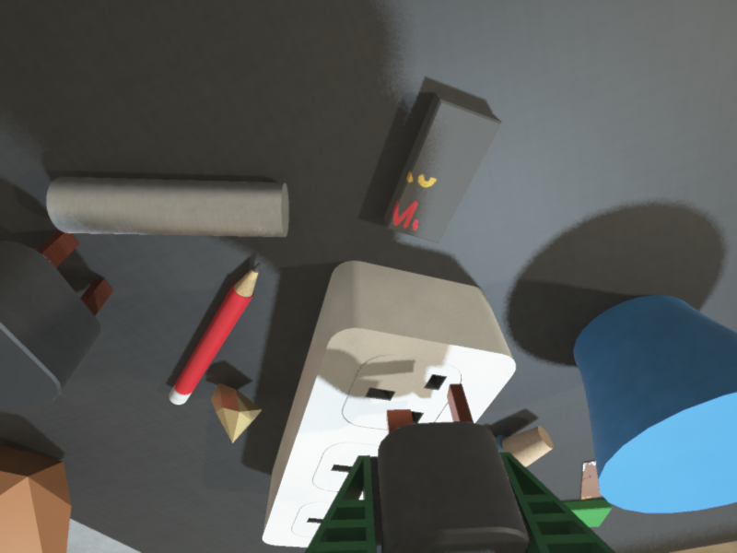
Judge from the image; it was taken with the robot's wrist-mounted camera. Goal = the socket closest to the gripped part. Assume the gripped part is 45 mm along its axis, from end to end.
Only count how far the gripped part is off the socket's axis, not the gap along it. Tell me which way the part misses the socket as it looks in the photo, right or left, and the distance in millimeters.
Right, 6.4 millimeters
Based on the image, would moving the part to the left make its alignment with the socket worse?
No
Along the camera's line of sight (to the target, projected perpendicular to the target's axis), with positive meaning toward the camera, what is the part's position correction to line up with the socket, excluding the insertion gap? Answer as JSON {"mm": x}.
{"mm": -6.7}
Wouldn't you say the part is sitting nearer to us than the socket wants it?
Yes
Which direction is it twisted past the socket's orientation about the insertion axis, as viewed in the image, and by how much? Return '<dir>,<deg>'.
counterclockwise,15.2
